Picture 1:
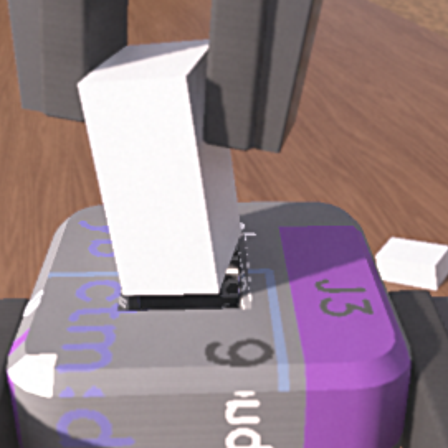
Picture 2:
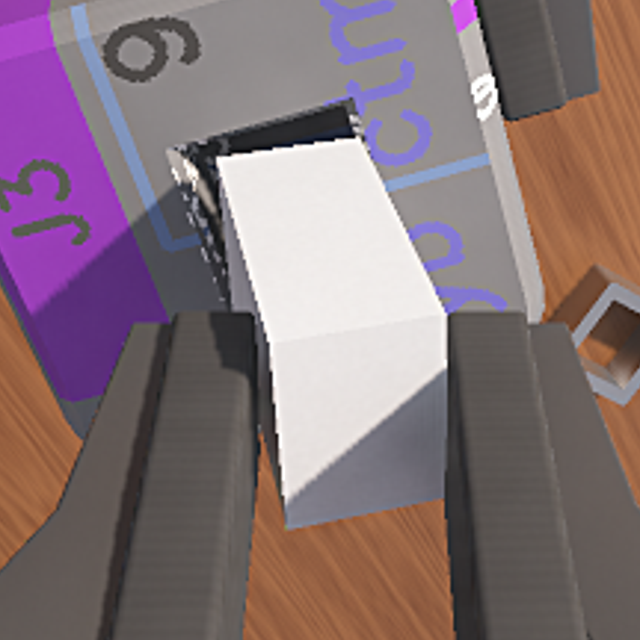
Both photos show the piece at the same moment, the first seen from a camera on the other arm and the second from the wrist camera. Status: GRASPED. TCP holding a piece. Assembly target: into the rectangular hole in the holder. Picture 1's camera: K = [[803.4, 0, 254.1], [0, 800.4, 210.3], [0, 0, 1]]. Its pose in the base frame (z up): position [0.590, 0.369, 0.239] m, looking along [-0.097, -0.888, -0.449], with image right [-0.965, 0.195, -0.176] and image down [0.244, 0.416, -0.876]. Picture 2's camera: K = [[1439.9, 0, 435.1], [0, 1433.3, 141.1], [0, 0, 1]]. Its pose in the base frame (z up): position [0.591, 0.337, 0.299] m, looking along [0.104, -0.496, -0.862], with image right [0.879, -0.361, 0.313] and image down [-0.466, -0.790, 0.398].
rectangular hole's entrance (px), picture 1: (186, 268)
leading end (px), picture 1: (185, 261)
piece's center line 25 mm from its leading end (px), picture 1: (157, 94)
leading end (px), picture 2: (295, 231)
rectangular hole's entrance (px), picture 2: (293, 222)
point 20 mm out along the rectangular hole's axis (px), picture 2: (307, 350)
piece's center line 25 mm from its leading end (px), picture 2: (351, 388)
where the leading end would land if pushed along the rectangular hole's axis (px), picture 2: (294, 224)
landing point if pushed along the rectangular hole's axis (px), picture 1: (186, 267)

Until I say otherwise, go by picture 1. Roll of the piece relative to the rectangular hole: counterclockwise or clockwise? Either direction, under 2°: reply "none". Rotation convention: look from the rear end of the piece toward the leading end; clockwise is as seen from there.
clockwise

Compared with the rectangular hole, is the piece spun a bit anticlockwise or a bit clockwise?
clockwise

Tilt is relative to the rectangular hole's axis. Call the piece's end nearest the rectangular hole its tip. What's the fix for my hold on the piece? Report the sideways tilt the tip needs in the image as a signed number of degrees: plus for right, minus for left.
-7.1°

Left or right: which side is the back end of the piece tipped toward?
Left

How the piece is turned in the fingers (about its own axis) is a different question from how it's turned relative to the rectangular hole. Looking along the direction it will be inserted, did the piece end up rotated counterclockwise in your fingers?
Yes

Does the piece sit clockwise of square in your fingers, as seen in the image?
No

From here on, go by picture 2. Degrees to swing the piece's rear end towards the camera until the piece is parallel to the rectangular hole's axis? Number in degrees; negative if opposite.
-1.1
